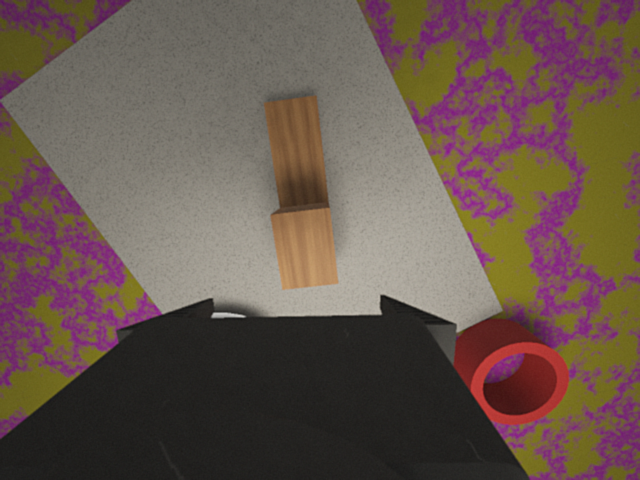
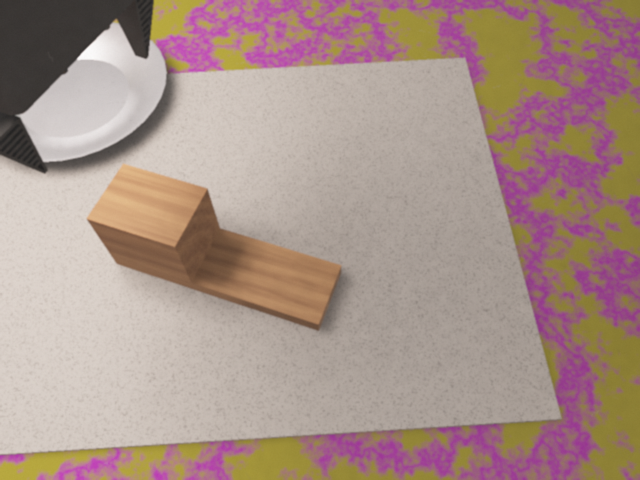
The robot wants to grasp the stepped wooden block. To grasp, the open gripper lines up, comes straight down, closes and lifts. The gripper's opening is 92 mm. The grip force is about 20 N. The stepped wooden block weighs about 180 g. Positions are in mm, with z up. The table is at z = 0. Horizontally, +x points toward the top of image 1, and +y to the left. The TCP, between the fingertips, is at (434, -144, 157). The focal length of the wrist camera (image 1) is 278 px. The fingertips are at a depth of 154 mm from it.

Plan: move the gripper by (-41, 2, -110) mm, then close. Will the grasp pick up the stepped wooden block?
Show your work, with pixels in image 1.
Open fingertips: (259, 291) and (353, 290)
Their height above the table: 46 mm
Way in: clear.
Between the pads: nothing. They close 6 mm to the side of it.
Answer: No
